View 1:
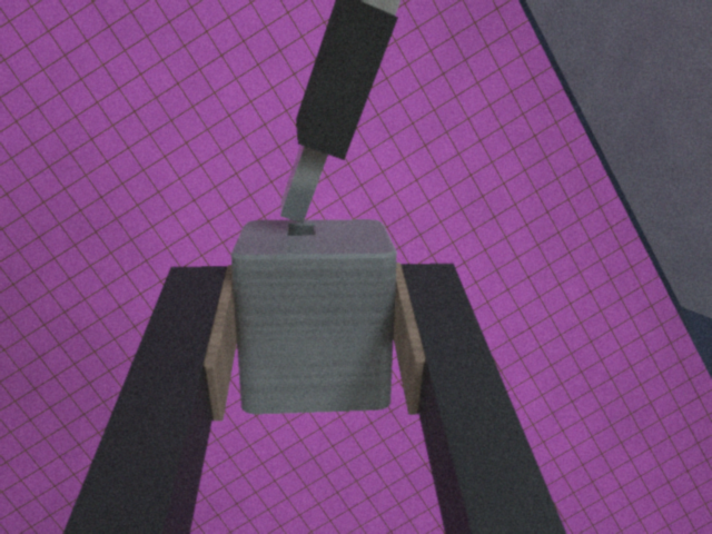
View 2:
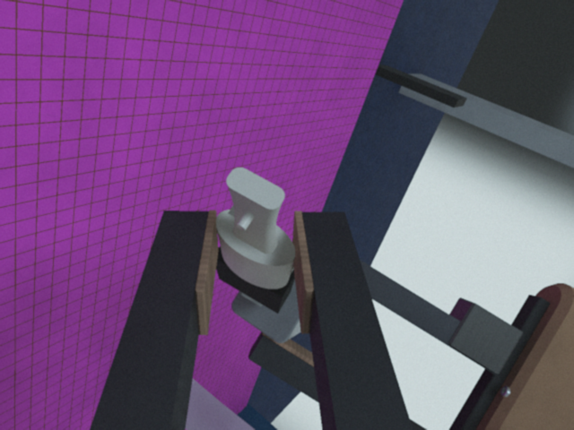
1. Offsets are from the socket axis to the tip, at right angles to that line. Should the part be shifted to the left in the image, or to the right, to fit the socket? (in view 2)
It should be shifted to the right.
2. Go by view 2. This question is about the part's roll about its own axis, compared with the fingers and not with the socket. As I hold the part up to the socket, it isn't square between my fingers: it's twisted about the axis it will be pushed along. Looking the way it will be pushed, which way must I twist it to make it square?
Counterclockwise
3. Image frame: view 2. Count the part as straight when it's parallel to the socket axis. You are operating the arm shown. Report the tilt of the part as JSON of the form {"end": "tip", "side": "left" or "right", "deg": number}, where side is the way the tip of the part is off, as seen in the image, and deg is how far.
{"end": "tip", "side": "left", "deg": 15}
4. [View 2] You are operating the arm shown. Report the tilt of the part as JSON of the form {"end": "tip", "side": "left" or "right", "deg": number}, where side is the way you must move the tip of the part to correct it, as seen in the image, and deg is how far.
{"end": "tip", "side": "right", "deg": 15}
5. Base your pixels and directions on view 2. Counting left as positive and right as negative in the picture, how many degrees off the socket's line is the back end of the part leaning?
-15°
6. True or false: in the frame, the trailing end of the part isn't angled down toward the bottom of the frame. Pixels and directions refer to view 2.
True
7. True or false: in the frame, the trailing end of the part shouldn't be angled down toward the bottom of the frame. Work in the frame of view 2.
False
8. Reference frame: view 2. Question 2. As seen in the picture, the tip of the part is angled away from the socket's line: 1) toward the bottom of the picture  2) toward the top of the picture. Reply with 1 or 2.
1
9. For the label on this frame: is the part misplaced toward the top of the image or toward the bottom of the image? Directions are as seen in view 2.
Bottom
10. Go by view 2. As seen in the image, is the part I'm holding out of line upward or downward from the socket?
downward
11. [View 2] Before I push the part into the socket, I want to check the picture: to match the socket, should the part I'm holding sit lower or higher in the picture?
higher
